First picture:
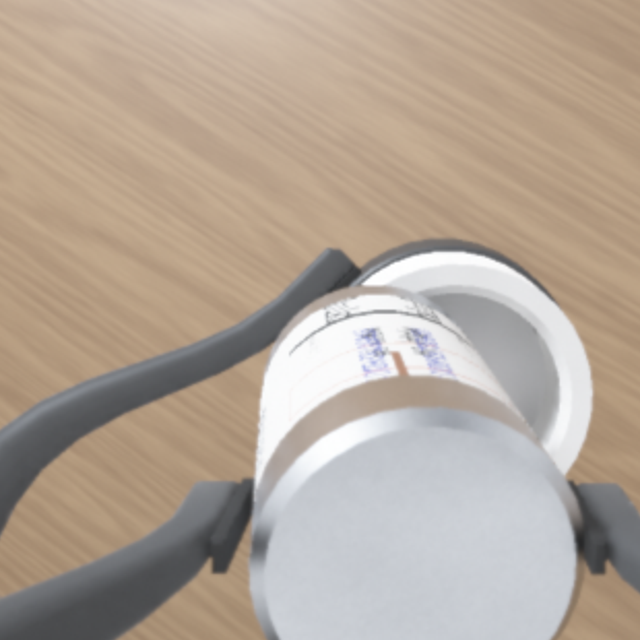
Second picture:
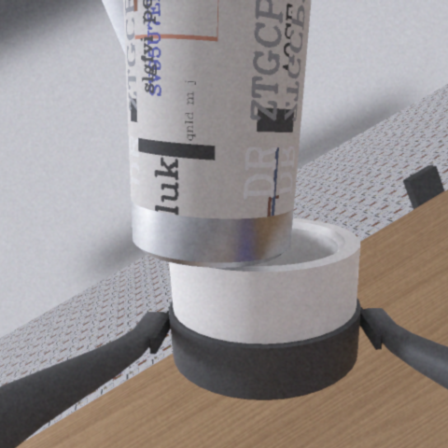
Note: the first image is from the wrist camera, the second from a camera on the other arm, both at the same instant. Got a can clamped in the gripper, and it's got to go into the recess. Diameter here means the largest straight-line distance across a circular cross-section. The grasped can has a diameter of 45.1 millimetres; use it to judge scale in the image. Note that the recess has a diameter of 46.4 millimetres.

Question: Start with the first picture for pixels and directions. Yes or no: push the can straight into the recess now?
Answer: No. Tilt the can's back end 3° left and 3° up in the image, pivoting on its leading end. Move the can 17.8 mm right and 3.7 mm down in the image. Then guide it straight in.
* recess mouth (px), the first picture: [455, 402]
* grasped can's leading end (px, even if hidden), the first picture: [371, 389]
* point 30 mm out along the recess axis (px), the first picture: [470, 442]
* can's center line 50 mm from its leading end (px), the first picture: [395, 474]
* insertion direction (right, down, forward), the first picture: [-0.08, -0.26, 0.96]
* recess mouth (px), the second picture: [264, 239]
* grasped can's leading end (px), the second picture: [213, 244]
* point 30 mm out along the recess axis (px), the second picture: [263, 140]
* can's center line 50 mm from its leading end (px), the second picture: [217, 55]
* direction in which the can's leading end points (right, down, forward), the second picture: [-0.07, 0.94, 0.35]
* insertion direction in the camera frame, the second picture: [0.01, 0.93, 0.36]
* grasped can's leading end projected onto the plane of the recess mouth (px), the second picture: [213, 249]
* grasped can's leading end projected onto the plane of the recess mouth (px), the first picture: [371, 387]

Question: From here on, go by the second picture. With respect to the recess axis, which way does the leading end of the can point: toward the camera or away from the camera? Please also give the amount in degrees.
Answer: 0°

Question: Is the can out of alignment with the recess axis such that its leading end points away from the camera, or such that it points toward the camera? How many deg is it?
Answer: 0°
